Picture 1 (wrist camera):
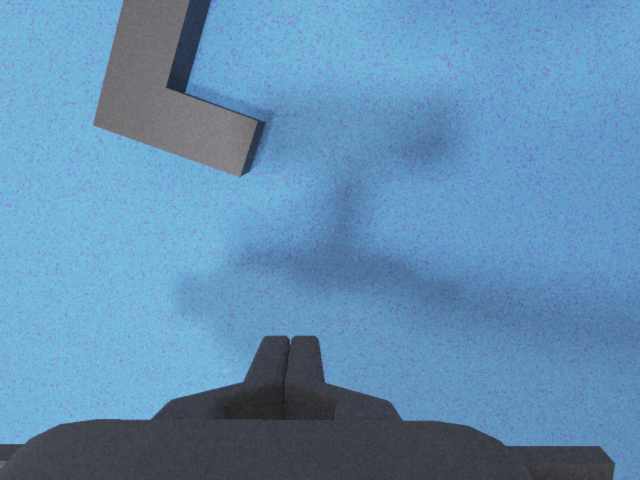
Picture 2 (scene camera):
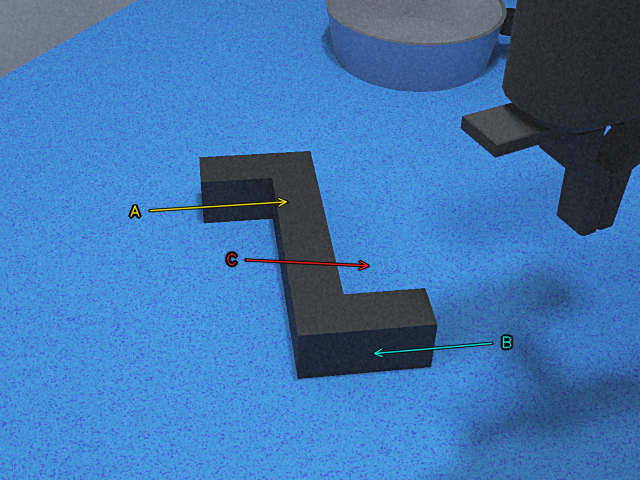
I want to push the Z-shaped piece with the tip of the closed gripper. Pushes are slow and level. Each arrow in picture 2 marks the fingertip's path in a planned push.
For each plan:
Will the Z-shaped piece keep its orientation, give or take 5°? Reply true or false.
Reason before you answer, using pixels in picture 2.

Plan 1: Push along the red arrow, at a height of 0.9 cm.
Center of mass: [304, 252]
Path: [245, 259] to [367, 265]
Looking along the push, its line passes 0.1 cm right of the center of mass.
That leaves almost no lever to turn it.
Answer: true
